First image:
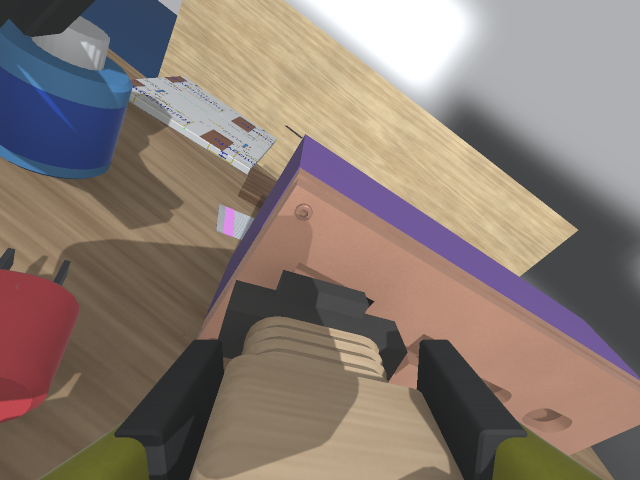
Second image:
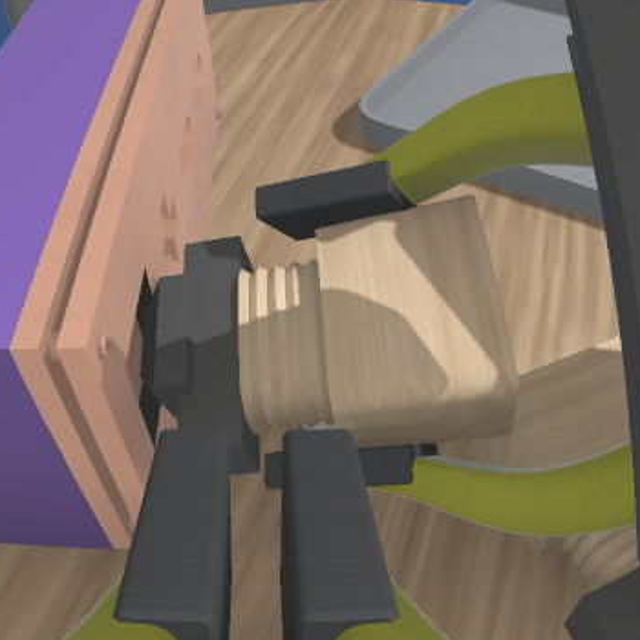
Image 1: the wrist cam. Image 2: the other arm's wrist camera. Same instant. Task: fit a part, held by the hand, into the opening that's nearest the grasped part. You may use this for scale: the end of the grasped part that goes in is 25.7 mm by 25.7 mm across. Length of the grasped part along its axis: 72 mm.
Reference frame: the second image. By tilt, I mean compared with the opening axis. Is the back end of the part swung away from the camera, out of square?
No
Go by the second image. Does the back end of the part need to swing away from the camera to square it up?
Yes
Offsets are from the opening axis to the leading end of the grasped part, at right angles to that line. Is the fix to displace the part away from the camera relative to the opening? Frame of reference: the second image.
Yes
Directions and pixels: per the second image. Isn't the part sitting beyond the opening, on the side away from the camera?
No
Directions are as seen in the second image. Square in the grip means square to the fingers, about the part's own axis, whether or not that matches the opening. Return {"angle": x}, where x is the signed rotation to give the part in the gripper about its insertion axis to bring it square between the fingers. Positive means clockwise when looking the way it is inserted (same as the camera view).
{"angle": -20}
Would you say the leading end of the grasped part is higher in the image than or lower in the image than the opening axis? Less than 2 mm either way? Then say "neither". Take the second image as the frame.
neither
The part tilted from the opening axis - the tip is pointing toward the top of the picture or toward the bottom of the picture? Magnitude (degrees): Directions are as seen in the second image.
5° down
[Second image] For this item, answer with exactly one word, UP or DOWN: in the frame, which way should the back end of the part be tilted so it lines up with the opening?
DOWN
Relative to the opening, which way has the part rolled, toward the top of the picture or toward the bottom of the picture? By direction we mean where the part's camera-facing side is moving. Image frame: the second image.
down
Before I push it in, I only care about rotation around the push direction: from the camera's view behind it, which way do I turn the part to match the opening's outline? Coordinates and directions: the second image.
Clockwise
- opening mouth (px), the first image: (314, 310)
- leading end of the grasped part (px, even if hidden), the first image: (310, 304)
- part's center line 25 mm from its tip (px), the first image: (313, 364)
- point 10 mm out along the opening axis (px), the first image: (313, 333)
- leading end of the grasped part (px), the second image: (153, 361)
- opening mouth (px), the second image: (149, 359)
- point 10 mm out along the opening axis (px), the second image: (193, 357)
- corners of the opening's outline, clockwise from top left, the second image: (144, 266), (168, 352), (154, 449), (125, 367)
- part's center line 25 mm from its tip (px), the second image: (266, 347)
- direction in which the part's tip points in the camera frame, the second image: [-0.97, 0.16, 0.16]
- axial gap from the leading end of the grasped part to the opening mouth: 2 mm
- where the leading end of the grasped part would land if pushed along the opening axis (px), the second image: (144, 361)
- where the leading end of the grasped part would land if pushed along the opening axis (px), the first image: (310, 299)
